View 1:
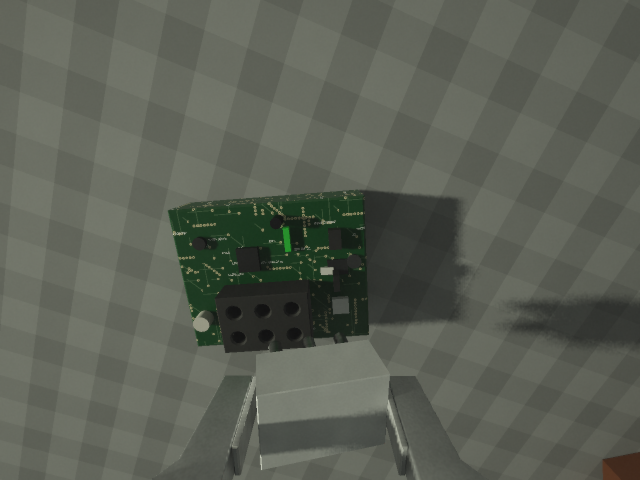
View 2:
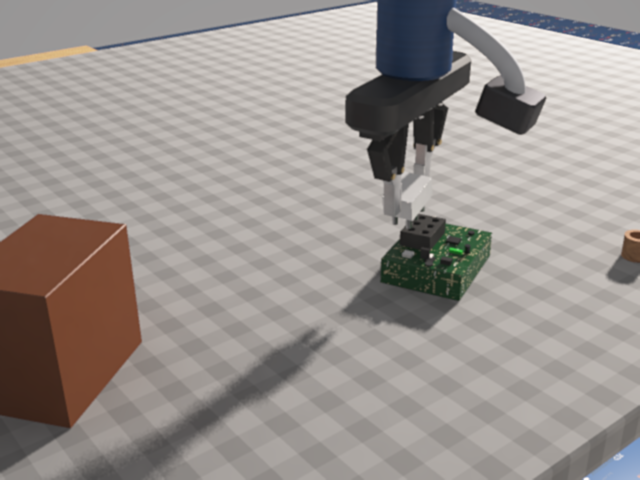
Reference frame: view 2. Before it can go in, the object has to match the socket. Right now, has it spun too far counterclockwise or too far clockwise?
clockwise

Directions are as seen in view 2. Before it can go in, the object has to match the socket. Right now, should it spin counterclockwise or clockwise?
counterclockwise

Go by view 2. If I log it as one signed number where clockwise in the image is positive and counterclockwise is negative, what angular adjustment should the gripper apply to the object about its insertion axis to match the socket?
-4°

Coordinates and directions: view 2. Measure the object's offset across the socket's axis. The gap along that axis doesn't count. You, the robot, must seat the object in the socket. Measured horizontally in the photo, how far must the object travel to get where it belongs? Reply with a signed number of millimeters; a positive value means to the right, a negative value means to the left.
+12.0 mm

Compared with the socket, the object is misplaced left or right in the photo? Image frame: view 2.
Left

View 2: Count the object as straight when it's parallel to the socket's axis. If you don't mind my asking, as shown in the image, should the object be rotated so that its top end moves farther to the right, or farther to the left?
Its top end should move 4° farther to the right.

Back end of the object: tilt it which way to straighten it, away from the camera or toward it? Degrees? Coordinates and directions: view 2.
Away from the camera, 12°

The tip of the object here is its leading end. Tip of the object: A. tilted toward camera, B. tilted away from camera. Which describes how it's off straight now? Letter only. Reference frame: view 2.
B

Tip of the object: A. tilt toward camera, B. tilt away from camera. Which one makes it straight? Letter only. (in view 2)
A

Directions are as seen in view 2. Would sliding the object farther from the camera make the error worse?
No

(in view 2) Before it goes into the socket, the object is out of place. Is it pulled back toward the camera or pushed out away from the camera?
Pulled back
